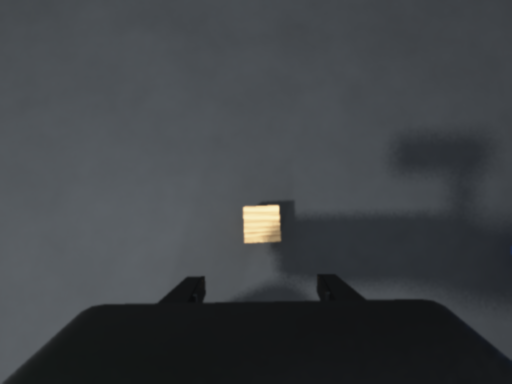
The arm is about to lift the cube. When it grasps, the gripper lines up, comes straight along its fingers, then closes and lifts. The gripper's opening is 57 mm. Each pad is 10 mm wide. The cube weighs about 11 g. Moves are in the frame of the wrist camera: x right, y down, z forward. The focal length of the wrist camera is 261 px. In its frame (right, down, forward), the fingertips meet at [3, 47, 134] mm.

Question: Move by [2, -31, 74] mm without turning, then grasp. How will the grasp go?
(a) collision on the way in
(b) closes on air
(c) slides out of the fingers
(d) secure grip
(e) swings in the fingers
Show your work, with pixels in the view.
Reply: Open fingertips: [226, 213] and [297, 211]
Their height above the table: 15 mm
Way in: clear.
The fingers overlap it by 14 mm from their tips.
Width at the pads: 26 mm
Once gripped, the pads press on it head-on.
Weight: about 11 g
Center of mass: [261, 225]
The pads can hold that.
Answer: d
